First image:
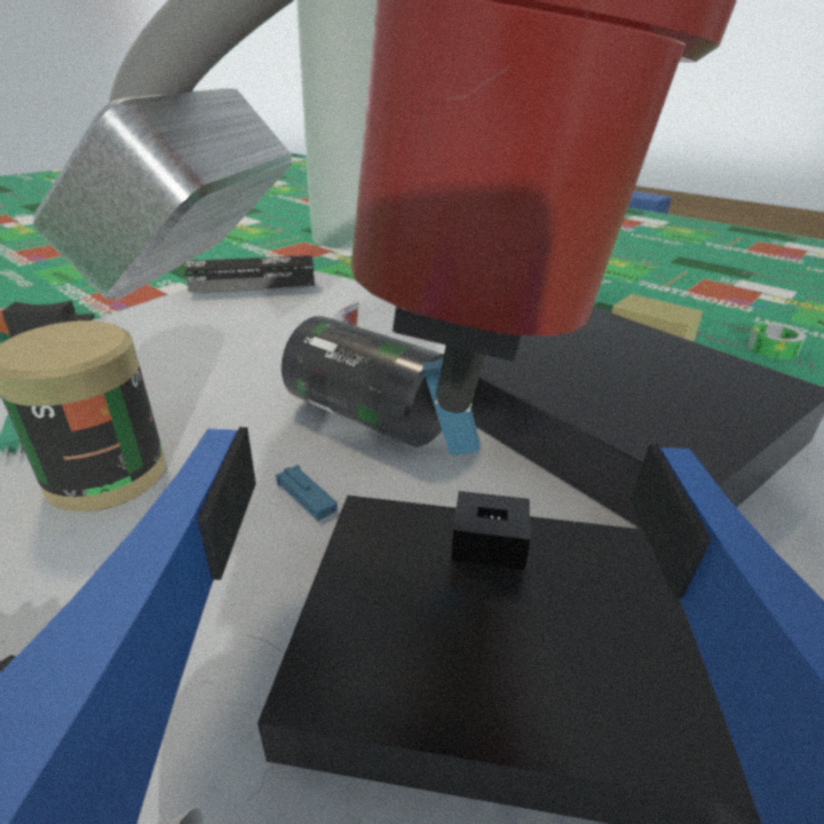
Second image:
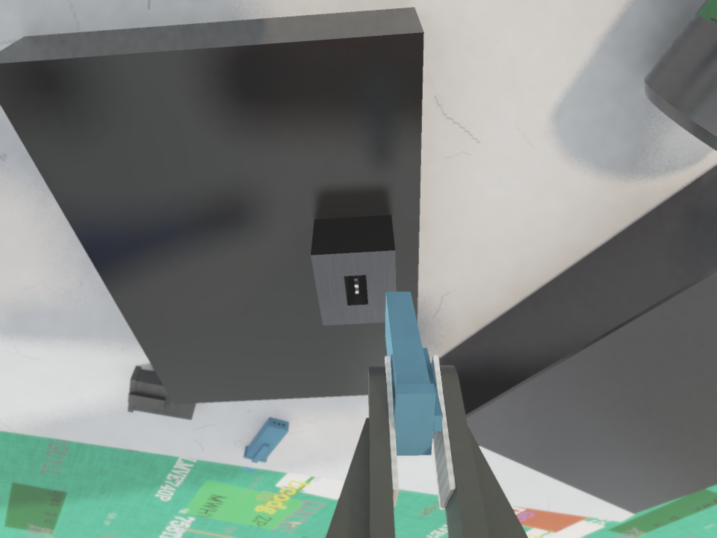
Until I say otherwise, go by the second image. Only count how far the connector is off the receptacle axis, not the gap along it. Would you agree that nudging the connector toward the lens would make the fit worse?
Yes

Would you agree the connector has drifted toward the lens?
Yes

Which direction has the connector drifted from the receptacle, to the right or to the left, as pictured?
It has drifted to the right.

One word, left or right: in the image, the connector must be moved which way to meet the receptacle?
left

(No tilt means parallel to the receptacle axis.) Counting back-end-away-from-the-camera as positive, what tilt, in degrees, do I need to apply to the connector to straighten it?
17 degrees

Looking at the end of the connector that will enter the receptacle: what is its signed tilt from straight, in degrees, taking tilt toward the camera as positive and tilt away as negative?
-17°

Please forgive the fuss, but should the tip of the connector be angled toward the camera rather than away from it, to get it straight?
Yes

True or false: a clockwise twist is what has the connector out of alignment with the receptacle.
True

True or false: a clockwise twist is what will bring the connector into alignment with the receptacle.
False
